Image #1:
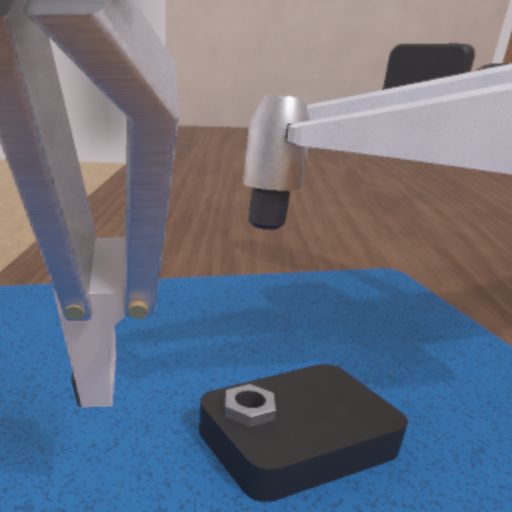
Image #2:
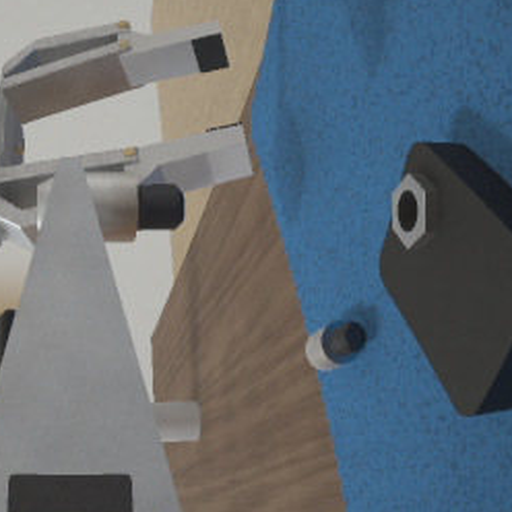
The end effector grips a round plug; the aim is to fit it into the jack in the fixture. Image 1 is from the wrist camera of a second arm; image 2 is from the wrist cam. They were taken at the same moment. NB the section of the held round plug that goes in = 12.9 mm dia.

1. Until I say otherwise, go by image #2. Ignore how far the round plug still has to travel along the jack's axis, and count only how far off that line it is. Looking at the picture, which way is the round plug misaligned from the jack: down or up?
Up
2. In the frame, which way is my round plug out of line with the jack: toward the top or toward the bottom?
top
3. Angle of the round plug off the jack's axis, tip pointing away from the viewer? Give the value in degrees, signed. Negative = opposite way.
+3.5
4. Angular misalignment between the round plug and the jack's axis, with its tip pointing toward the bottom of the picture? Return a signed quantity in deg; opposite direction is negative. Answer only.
-0.4
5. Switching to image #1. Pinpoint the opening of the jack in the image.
(250, 399)
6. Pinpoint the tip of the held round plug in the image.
(265, 226)
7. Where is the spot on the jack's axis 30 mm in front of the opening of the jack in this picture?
(257, 336)
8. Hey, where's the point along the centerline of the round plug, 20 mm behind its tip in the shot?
(274, 165)
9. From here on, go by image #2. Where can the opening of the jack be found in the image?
(407, 211)
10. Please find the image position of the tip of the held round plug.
(181, 207)
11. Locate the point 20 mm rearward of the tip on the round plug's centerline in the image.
(110, 207)
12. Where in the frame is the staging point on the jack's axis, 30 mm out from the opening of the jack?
(321, 211)
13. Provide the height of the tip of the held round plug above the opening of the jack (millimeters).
73
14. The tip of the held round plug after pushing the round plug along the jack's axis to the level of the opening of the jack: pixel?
(407, 206)
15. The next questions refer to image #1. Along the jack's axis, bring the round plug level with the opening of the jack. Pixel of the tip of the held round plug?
(247, 397)
